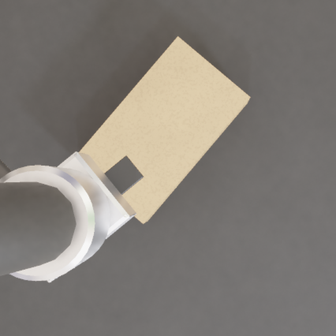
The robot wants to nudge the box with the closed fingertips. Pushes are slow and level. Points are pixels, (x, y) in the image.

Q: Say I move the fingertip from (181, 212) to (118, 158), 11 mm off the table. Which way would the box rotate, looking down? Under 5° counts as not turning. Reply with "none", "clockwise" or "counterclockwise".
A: clockwise
